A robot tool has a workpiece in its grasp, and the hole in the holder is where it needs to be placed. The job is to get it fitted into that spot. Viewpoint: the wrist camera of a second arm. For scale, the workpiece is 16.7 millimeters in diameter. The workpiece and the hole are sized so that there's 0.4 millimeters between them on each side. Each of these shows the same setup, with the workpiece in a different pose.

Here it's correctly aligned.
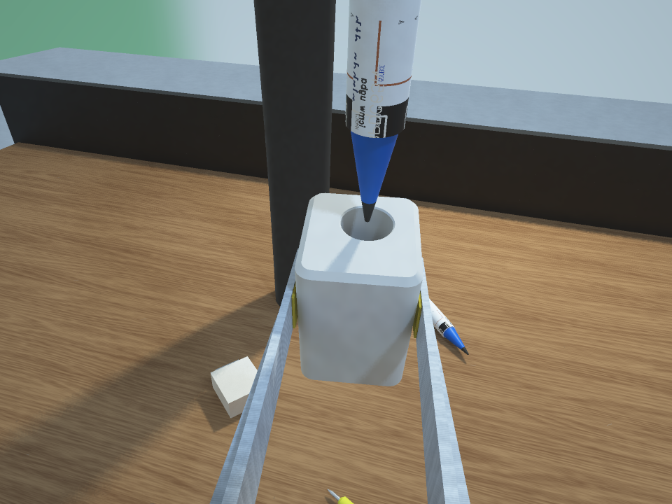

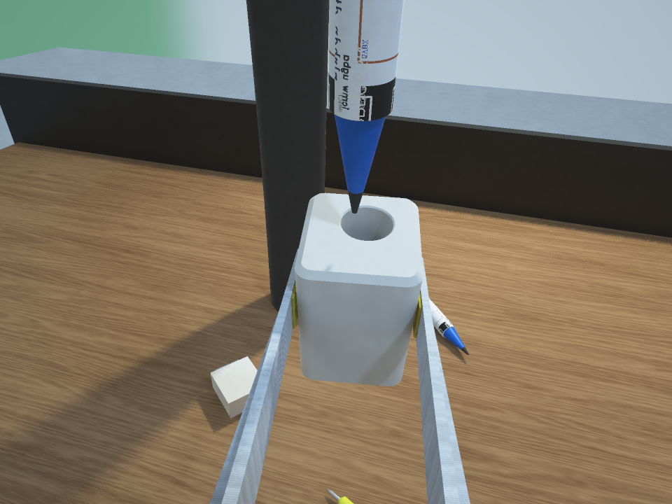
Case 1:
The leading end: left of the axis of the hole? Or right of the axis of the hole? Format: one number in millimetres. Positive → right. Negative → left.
-4.2

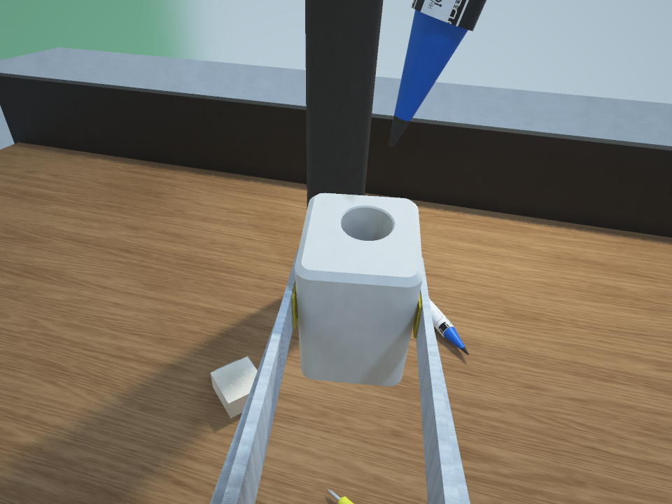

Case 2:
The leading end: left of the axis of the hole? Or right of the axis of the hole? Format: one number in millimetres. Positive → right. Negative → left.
5.1

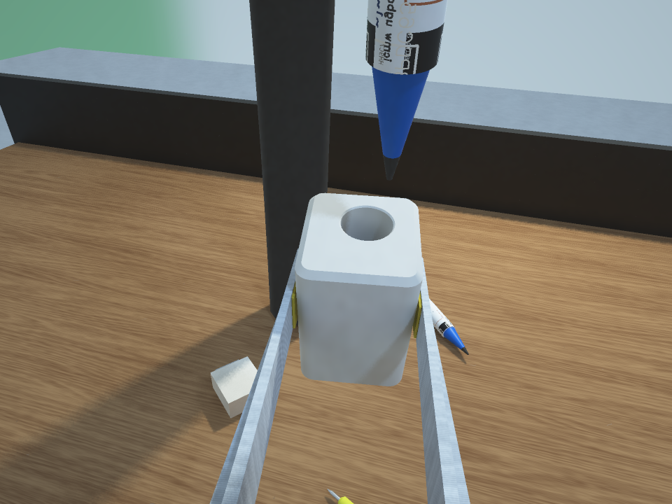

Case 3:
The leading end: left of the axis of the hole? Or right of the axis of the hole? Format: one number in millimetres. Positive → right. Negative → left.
5.5

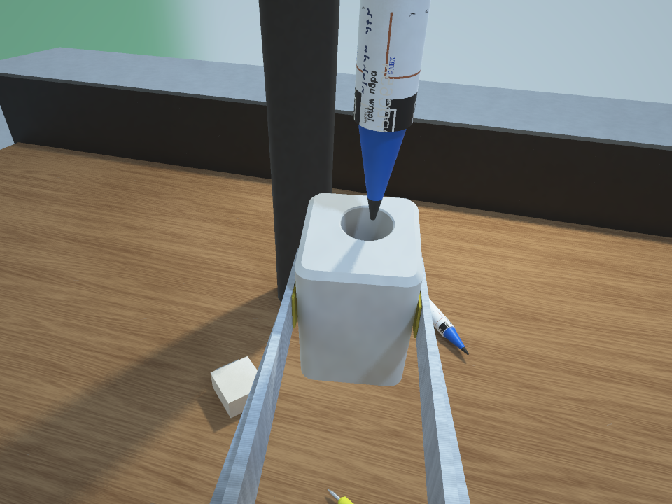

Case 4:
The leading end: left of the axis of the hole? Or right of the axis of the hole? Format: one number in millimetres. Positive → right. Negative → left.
1.8

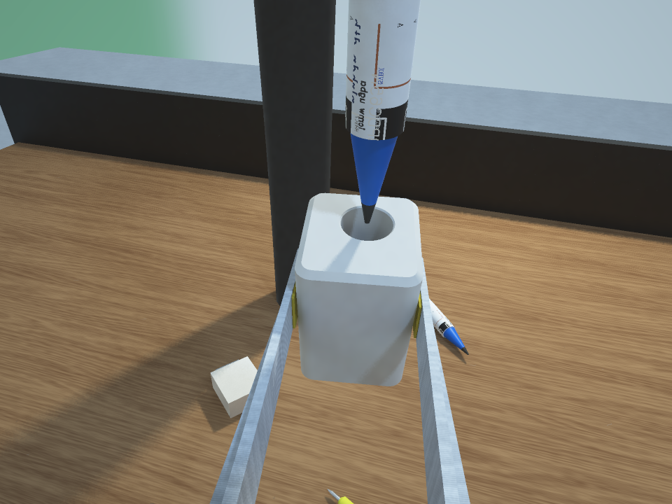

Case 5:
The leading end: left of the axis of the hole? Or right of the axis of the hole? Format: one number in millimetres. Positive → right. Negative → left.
0.0

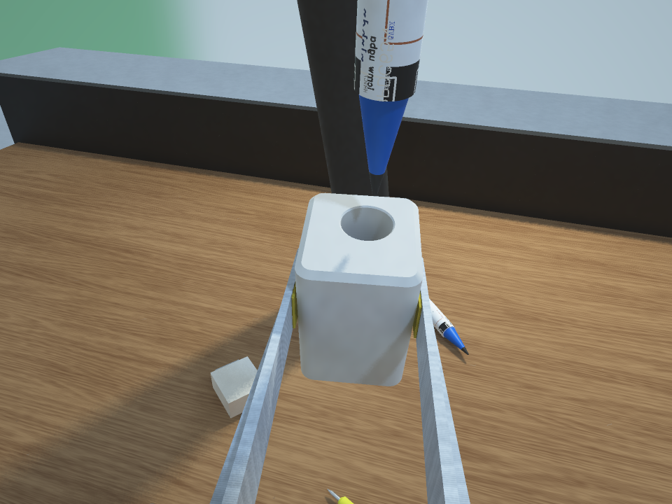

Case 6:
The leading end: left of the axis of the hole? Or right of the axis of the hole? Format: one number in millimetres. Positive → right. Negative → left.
1.7
